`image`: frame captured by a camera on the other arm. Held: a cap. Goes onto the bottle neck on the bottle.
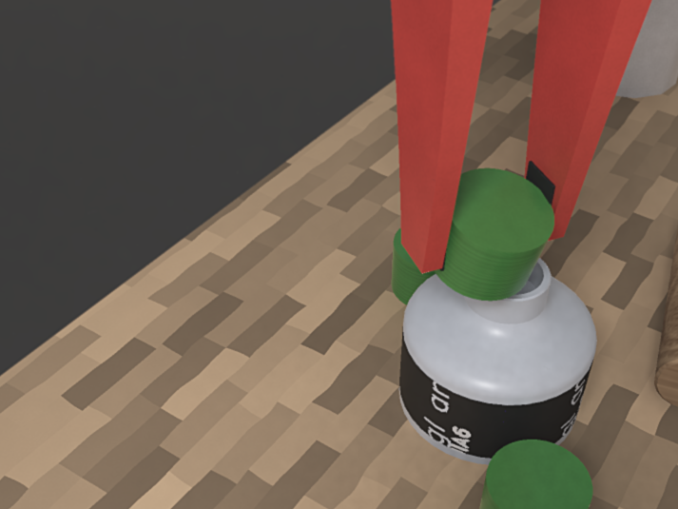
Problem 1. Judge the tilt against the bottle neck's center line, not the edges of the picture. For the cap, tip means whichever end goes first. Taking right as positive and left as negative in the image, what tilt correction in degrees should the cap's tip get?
10.4°
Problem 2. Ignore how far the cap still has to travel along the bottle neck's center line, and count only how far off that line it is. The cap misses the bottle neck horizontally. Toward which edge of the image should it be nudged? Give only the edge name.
right
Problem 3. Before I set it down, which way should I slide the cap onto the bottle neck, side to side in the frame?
Right
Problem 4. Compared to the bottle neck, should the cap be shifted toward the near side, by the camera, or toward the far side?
Toward the far side, 9.3 mm.
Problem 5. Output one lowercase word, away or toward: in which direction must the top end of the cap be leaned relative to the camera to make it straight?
away
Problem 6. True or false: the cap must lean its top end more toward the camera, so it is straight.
False
